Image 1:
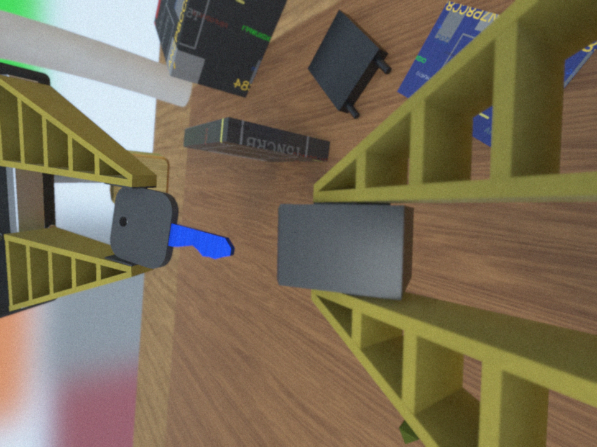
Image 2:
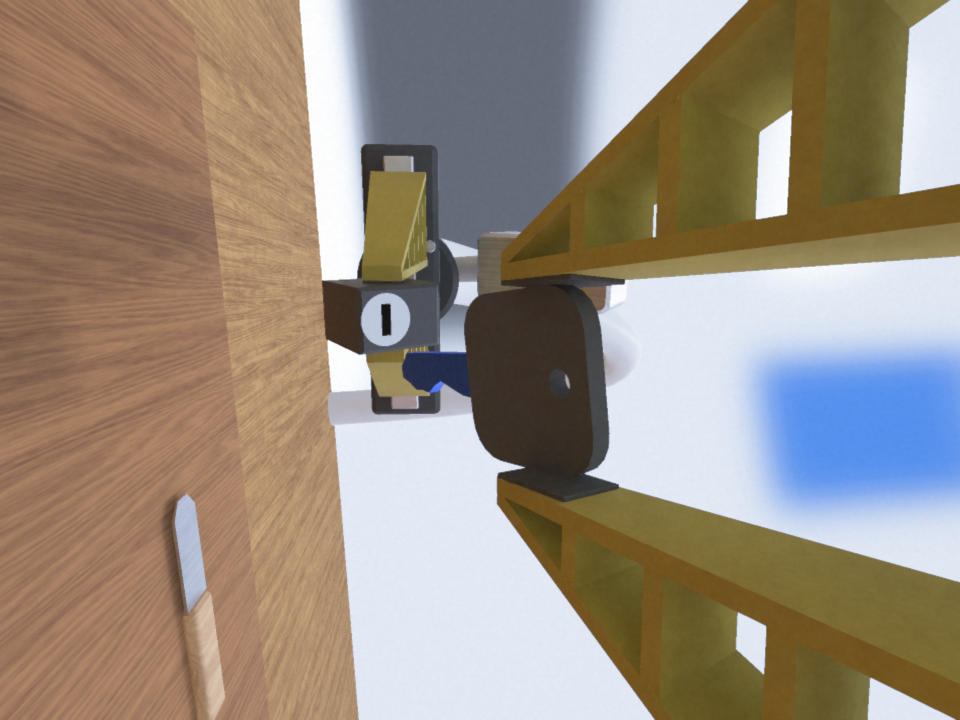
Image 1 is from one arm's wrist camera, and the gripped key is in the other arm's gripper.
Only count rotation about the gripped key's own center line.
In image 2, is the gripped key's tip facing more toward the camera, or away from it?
Away

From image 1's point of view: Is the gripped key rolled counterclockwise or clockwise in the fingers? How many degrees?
Clockwise, 6.8 deg
